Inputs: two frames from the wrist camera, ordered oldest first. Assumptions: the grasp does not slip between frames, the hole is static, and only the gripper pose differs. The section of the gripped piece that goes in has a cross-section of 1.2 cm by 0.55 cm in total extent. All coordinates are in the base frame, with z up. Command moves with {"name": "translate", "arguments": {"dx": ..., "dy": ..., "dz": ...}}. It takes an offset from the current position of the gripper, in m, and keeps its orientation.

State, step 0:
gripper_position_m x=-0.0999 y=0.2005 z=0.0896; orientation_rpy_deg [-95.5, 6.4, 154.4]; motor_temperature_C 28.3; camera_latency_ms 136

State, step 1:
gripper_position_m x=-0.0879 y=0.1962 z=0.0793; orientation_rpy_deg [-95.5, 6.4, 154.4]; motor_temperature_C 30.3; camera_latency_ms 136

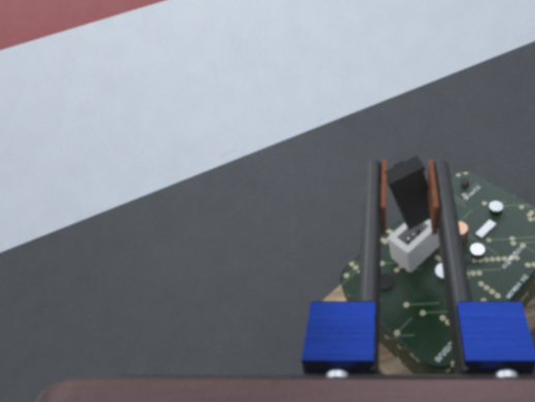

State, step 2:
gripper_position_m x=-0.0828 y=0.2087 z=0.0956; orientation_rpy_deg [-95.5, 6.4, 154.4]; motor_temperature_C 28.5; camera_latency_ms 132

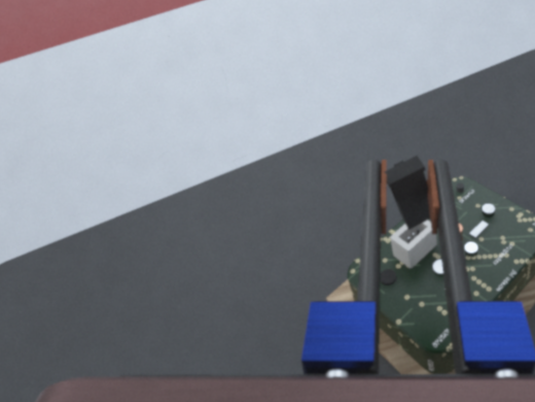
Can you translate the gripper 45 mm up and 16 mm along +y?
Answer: {"name": "translate", "arguments": {"dx": 0.0000, "dy": 0.0160, "dz": 0.0450}}

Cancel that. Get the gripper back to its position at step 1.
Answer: {"name": "translate", "arguments": {"dx": -0.0051, "dy": -0.0125, "dz": -0.0163}}
